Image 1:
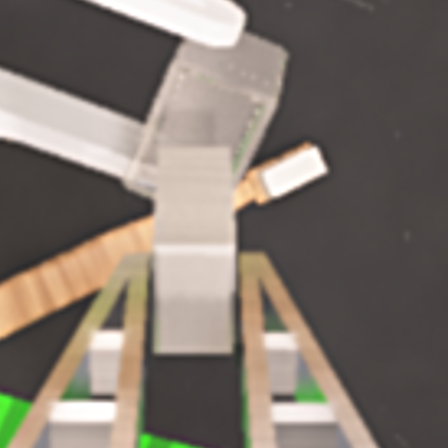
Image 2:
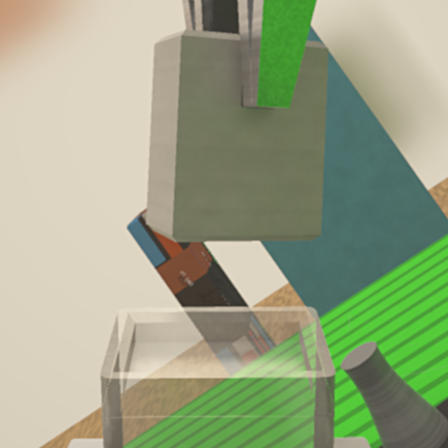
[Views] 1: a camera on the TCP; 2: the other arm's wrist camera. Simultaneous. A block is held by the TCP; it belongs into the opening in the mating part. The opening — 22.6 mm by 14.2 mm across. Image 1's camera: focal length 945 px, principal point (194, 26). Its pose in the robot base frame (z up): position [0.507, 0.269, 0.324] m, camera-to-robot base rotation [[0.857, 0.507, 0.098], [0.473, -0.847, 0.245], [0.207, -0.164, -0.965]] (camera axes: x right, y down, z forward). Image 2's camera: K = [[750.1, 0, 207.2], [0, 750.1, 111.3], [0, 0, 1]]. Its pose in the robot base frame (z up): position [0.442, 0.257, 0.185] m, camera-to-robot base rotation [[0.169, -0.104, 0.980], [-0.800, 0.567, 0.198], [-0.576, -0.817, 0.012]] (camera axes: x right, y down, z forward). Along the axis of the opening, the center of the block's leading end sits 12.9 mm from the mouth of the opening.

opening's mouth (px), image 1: (197, 144)
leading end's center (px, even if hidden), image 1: (194, 195)
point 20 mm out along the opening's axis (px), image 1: (176, 201)
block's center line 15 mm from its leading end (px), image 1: (194, 256)
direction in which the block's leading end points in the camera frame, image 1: [0.00, -0.44, 0.90]
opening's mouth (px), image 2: (217, 339)
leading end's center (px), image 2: (231, 235)
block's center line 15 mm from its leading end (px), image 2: (236, 118)
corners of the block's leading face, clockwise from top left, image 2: (153, 230), (278, 229), (311, 240), (176, 242)
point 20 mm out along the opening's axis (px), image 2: (215, 187)
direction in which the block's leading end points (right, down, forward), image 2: [-0.04, 1.00, -0.02]
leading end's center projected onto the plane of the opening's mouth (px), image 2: (232, 329)
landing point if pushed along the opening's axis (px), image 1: (206, 158)
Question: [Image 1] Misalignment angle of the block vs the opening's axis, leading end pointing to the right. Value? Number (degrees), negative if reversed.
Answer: -11
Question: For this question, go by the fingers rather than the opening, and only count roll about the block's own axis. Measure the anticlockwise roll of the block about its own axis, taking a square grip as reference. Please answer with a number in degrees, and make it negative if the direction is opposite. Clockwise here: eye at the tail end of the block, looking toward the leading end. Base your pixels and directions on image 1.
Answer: 0
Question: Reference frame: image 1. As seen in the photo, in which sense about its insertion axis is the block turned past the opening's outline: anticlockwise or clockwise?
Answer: anticlockwise
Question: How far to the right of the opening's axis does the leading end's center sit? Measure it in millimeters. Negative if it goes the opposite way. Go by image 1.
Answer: 2
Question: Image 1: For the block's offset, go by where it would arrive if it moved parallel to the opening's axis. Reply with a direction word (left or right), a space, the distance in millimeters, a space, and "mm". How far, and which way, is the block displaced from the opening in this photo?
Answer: right 2 mm
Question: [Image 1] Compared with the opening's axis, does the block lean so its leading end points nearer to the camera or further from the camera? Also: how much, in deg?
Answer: 4° nearer
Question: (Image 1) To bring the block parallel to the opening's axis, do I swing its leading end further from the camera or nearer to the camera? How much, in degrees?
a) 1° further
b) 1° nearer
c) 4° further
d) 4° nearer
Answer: c
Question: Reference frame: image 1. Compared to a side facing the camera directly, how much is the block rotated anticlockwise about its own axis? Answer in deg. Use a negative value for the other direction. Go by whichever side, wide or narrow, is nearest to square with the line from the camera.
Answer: 0
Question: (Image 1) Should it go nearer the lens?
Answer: Yes
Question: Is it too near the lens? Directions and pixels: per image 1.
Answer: No
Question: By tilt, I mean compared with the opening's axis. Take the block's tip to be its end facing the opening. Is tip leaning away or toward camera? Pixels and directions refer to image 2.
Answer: toward
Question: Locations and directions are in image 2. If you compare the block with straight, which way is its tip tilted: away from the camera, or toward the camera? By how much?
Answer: Toward the camera, 11 degrees
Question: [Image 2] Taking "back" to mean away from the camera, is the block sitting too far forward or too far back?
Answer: too far back
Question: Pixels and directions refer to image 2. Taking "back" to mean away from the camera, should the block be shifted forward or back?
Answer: forward
